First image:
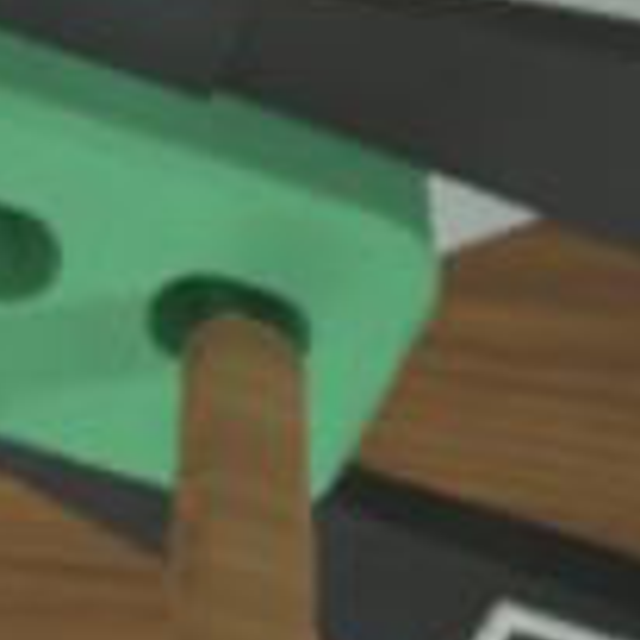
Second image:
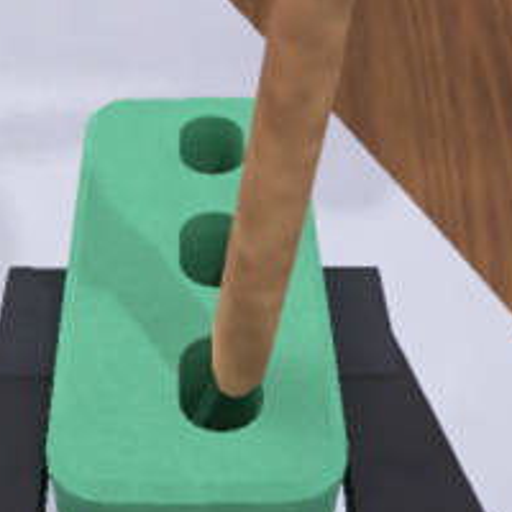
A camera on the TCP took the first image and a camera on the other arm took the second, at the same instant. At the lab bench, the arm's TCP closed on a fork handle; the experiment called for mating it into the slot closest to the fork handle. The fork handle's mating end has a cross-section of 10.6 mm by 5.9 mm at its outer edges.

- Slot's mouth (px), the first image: (229, 328)
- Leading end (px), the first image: (245, 337)
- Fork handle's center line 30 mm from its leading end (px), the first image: (242, 551)
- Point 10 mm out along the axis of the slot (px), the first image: (227, 404)
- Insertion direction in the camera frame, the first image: [0.03, -0.66, 0.75]
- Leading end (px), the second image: (233, 374)
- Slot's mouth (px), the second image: (220, 381)
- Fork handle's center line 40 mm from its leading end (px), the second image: (298, 74)
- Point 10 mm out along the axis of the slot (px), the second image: (223, 326)
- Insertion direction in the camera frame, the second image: [0.00, 0.79, 0.61]
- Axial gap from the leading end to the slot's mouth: 2 mm
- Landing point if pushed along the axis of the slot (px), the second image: (232, 387)
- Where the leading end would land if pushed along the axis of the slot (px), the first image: (245, 319)

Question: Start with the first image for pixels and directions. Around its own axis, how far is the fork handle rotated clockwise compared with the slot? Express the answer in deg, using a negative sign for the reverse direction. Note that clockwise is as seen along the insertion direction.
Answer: 0

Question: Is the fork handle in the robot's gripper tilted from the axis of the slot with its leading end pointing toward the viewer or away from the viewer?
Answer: Away

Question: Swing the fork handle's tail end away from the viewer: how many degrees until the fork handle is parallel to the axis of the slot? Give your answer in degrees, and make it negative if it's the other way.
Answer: 7

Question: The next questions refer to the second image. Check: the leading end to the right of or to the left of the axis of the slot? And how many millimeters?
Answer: Right, 1 mm

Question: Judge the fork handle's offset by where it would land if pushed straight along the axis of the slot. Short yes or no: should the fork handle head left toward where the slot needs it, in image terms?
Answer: Yes
